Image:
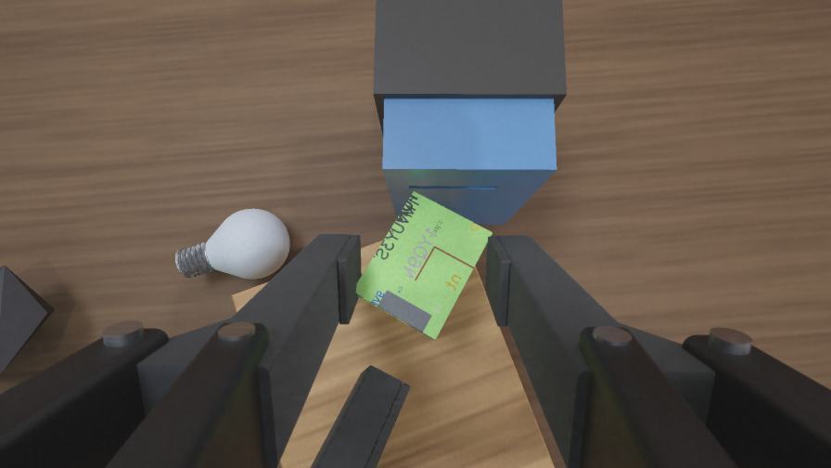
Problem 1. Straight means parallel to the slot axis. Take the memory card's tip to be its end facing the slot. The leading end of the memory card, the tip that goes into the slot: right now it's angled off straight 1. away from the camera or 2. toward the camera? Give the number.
1

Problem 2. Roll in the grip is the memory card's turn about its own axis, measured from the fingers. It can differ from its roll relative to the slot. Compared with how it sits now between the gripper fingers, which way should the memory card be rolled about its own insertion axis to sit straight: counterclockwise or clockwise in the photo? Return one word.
counterclockwise

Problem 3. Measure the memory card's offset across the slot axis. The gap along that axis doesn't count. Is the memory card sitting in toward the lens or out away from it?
in

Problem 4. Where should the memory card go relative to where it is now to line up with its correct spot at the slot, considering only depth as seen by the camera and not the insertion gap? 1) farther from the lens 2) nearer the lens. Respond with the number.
1

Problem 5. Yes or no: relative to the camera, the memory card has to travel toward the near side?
No

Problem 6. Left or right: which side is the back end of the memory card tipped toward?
Left
